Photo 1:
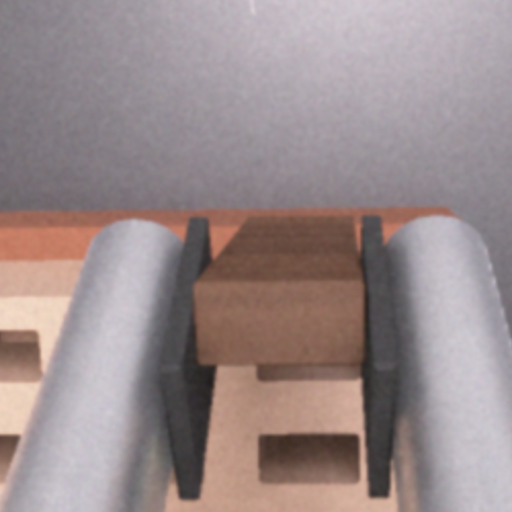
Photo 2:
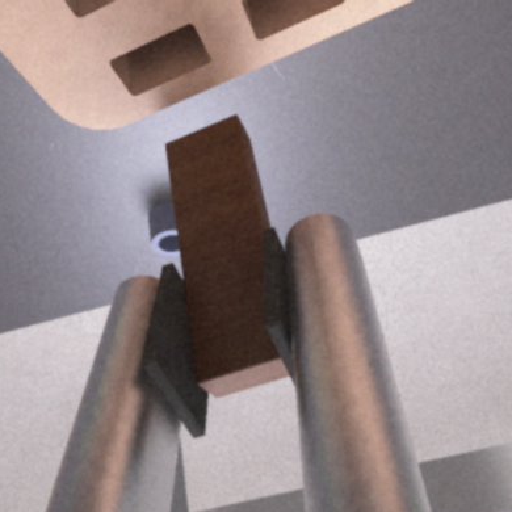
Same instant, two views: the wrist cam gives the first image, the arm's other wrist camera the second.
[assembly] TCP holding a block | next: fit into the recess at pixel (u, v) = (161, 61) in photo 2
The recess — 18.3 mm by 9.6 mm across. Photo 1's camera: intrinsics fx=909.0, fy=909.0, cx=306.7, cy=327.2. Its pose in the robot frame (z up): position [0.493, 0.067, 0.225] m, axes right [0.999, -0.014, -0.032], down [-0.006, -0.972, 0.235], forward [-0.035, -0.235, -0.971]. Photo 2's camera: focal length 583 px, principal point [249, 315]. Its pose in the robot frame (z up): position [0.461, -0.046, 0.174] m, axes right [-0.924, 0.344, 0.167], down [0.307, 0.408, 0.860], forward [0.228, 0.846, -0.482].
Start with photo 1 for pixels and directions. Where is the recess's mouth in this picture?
[307, 354]
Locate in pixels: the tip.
[300, 242]
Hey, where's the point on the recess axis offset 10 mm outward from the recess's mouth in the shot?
[305, 370]
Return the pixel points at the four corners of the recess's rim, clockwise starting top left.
[254, 328], [360, 327], [360, 381], [256, 381]
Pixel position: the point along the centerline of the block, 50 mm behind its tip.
[283, 308]
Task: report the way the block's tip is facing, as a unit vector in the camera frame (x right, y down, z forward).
[0.03, -0.24, 0.97]
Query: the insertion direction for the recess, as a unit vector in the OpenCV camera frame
[0.03, -0.24, 0.97]
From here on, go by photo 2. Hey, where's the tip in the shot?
[208, 141]
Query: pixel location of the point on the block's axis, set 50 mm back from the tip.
[244, 339]
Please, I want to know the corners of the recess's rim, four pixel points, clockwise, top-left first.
[107, 61], [192, 21], [212, 61], [132, 97]
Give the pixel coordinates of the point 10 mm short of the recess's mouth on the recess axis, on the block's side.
[165, 96]
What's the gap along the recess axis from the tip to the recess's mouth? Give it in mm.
4 mm
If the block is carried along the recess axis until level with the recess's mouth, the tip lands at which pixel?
[205, 129]
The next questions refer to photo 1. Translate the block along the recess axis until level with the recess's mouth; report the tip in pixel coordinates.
[301, 239]
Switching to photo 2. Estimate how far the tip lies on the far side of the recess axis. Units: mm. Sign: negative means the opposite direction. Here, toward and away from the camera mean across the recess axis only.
19
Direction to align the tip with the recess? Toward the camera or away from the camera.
toward
